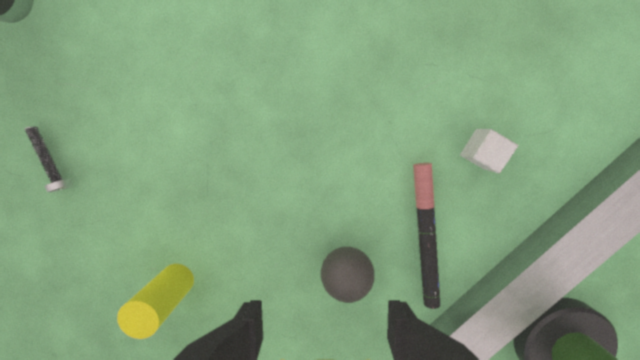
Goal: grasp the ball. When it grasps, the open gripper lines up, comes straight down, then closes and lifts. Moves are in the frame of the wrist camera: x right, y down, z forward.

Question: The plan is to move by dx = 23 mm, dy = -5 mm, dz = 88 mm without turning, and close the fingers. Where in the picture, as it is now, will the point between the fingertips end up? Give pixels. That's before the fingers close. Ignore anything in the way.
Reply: (348, 268)

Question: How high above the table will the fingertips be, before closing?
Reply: 29 mm

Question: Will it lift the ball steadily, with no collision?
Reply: Yes
